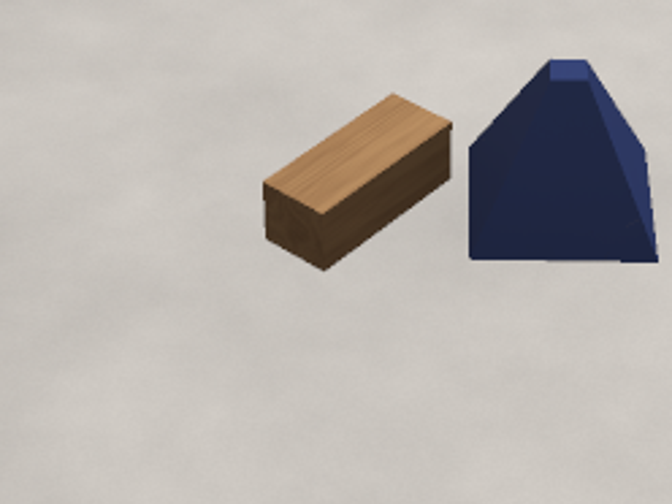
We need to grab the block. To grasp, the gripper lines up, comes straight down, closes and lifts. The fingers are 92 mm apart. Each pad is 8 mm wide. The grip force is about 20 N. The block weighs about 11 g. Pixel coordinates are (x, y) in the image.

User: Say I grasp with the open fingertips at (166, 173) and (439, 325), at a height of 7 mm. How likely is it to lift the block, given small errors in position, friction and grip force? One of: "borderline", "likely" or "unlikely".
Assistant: borderline
